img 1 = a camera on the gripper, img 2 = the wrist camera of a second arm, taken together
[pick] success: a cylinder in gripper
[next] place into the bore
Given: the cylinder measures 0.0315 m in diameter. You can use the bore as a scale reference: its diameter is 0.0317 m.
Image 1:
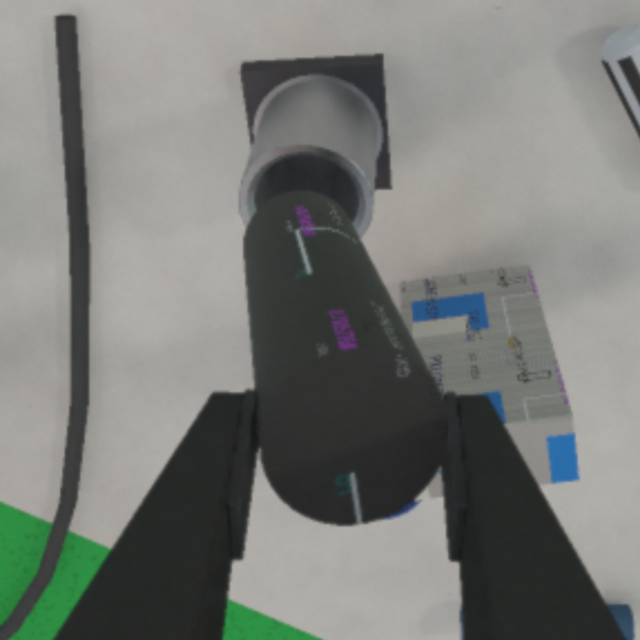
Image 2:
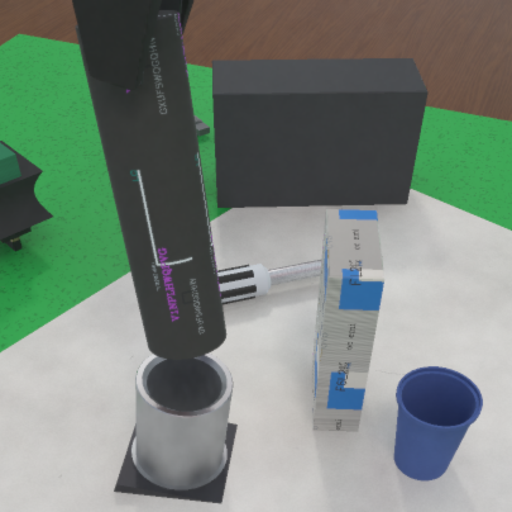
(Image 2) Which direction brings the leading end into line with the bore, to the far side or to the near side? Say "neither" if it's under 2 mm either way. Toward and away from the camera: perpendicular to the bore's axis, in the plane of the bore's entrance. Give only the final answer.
neither
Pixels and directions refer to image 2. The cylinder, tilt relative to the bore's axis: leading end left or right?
Right
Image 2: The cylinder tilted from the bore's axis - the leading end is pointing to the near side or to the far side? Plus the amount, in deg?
Near side, 14°
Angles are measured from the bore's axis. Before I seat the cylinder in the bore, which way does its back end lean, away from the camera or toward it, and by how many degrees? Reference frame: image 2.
Away from the camera, by 14 degrees.
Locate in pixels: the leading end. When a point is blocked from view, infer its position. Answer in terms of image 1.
(299, 245)
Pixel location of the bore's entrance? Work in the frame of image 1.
(306, 204)
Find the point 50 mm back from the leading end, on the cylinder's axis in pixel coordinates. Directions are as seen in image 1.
(318, 309)
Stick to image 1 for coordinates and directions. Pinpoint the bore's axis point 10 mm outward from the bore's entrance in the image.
(303, 221)
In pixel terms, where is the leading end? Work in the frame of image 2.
(187, 339)
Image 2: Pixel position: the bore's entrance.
(184, 380)
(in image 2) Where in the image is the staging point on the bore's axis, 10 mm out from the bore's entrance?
(186, 363)
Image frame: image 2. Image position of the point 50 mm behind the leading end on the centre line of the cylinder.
(163, 213)
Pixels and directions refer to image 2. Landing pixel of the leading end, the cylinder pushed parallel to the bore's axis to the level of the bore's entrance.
(184, 379)
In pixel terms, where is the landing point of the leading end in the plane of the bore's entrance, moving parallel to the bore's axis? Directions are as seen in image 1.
(306, 203)
